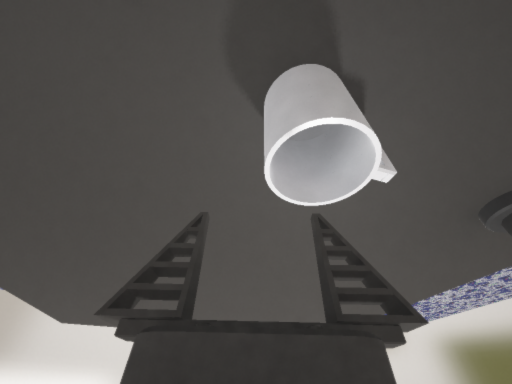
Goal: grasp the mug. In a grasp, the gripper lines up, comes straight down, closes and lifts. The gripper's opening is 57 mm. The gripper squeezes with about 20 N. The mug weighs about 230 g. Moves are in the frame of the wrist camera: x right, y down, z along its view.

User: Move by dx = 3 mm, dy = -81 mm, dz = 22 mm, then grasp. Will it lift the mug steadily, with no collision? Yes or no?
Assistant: No
